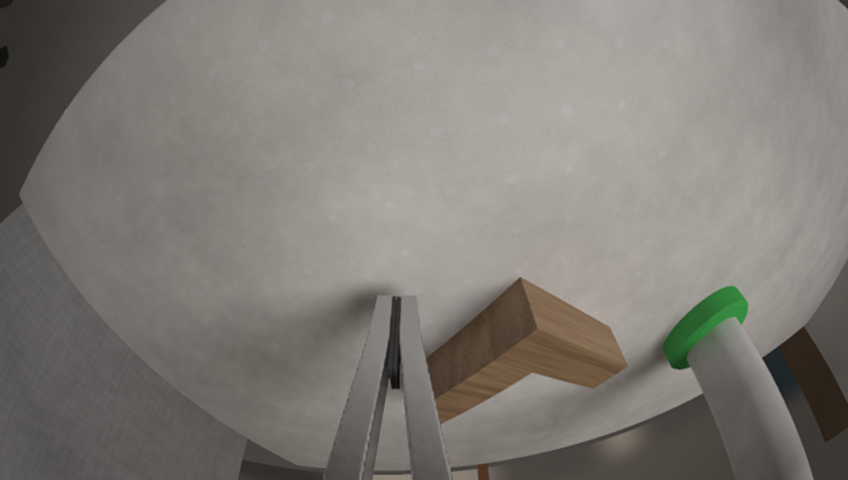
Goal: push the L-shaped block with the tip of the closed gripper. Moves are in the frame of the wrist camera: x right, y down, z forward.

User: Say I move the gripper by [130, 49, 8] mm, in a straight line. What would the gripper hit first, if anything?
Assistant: The L-shaped block

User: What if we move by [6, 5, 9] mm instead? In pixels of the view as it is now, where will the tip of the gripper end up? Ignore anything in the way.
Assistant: [412, 314]
